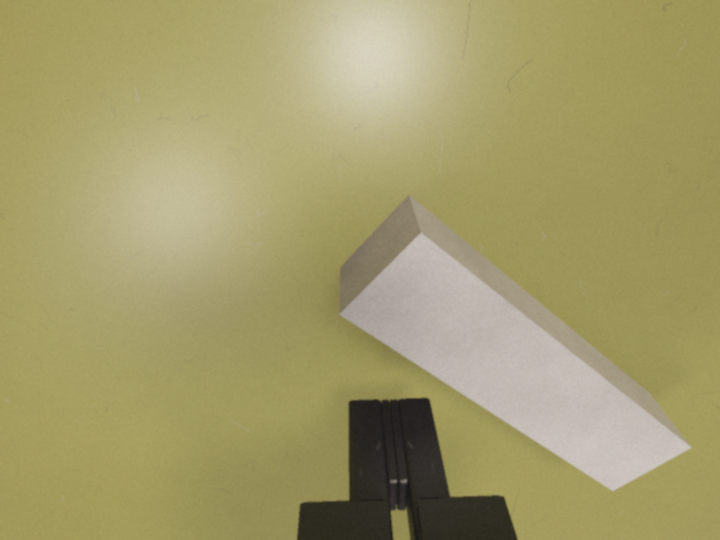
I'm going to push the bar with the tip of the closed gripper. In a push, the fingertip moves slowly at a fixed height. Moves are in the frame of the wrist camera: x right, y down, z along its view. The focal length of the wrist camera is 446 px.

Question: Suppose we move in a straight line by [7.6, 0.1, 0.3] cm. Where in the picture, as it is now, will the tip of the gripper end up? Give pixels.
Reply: [630, 412]

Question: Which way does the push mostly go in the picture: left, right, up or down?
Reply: right

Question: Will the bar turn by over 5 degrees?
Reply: Yes.
